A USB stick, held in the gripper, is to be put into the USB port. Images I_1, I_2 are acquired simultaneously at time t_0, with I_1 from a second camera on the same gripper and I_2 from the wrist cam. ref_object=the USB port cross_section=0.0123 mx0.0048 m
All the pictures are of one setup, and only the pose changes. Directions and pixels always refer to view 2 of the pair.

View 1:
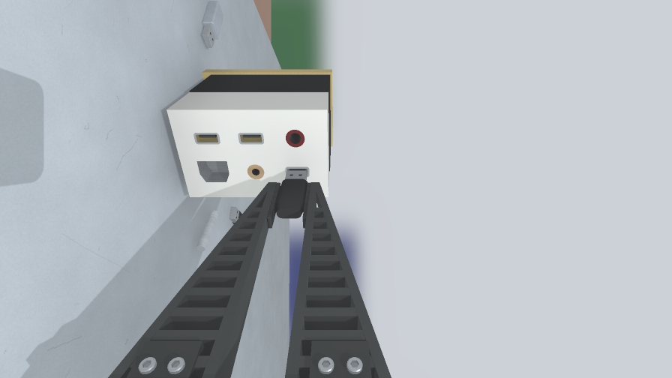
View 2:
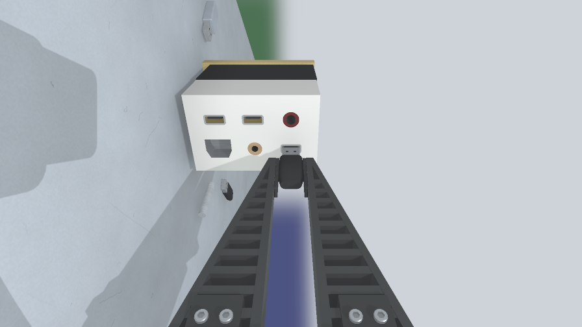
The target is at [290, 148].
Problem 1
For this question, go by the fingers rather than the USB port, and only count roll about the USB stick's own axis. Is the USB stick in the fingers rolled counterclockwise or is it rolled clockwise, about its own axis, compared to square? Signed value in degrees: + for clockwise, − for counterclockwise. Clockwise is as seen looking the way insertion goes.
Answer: 0
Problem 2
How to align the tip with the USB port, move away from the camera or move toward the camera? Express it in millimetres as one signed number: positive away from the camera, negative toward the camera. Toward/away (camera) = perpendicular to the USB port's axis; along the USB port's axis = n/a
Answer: 0.0
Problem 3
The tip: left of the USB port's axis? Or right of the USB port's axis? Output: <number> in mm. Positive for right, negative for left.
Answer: 0.0

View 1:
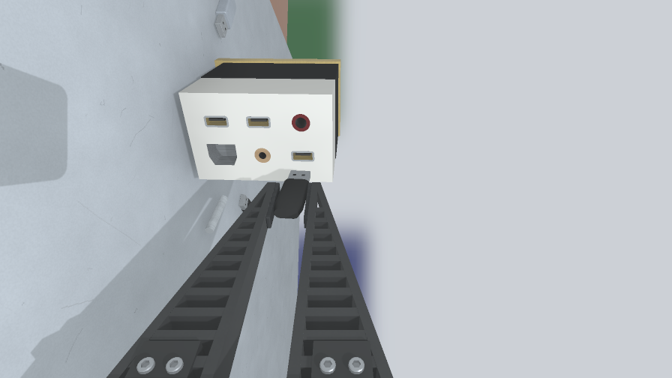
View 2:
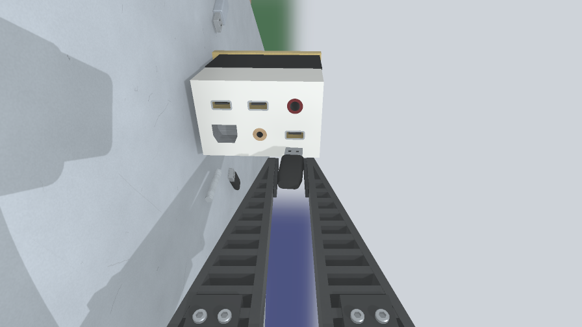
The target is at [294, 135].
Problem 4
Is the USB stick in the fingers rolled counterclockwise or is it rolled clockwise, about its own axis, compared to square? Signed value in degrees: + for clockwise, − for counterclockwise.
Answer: 0
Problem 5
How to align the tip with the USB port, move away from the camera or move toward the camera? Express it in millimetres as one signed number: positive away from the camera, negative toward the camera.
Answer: -5.7
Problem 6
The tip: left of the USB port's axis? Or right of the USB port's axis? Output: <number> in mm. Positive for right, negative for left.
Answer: 0.4

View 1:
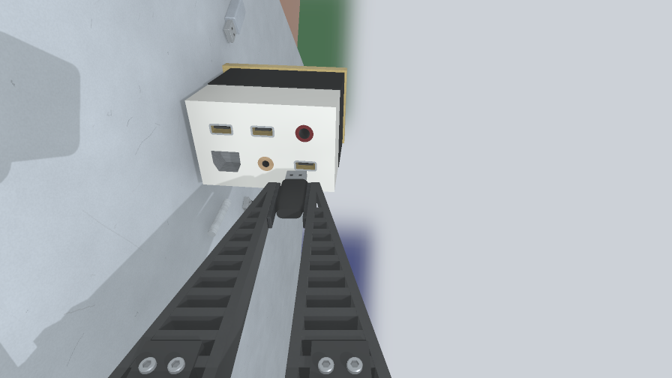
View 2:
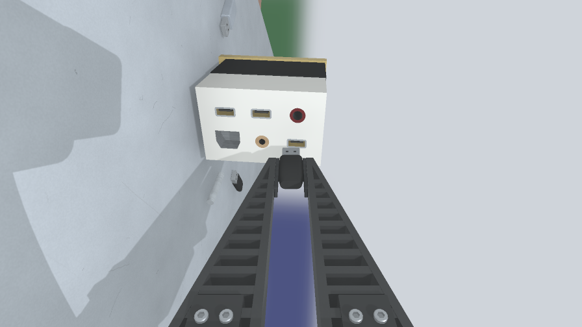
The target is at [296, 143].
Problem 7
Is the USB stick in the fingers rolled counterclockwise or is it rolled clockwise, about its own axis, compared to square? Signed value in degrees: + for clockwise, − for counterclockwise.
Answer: 0
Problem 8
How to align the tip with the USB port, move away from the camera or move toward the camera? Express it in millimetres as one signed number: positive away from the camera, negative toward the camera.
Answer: 0.1
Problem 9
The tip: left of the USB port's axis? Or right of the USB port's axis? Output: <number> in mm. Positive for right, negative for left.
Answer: -3.4

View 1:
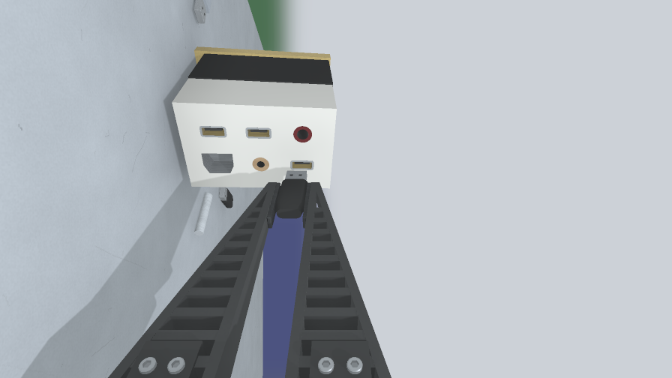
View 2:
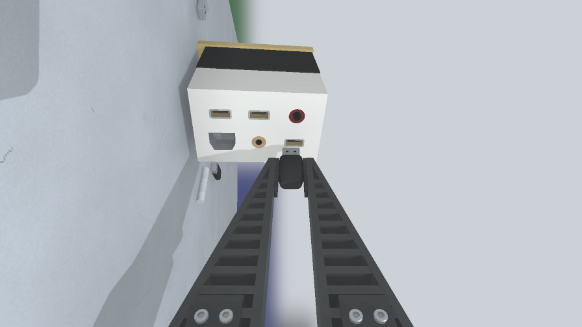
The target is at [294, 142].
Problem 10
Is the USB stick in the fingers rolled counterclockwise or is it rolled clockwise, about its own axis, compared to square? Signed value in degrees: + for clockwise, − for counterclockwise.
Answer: 0
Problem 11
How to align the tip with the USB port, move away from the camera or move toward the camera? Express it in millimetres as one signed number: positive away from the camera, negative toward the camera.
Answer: 0.6
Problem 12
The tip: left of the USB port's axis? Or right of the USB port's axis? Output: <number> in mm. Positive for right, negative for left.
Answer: -3.0

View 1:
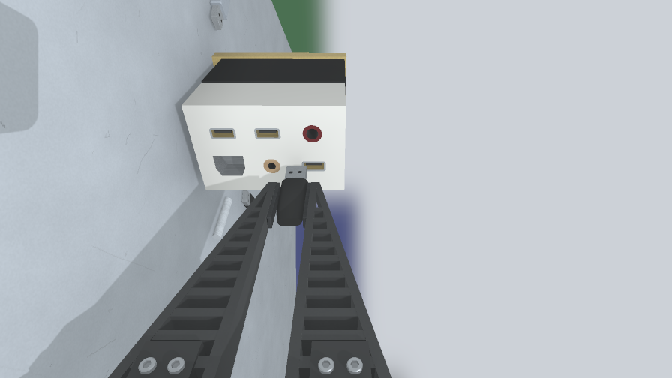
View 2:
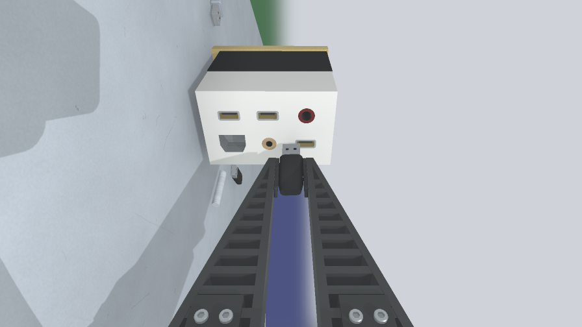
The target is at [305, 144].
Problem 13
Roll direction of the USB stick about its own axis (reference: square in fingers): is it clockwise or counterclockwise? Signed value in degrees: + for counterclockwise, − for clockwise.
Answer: 4
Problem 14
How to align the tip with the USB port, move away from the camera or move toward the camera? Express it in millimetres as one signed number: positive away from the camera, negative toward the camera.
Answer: 0.6
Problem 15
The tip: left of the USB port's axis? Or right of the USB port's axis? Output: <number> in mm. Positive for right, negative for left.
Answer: -9.9

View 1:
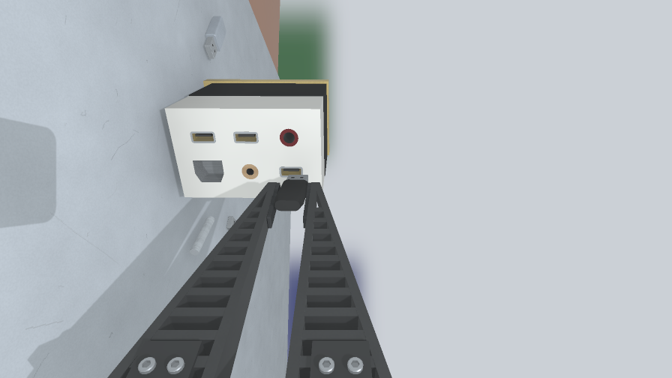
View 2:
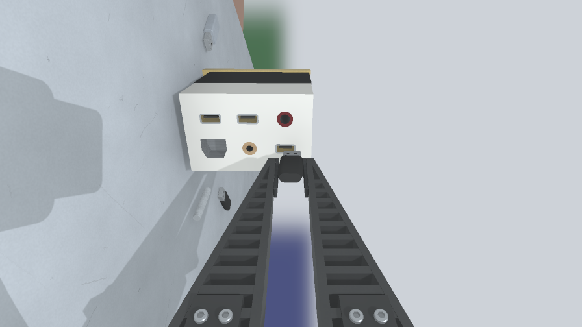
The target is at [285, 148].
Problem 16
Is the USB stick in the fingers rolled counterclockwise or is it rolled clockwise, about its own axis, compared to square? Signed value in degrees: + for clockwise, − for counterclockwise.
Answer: 0
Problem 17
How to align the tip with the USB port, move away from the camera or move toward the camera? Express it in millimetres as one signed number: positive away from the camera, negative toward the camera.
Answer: -1.9
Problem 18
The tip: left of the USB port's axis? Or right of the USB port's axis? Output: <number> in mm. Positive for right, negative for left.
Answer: 5.1
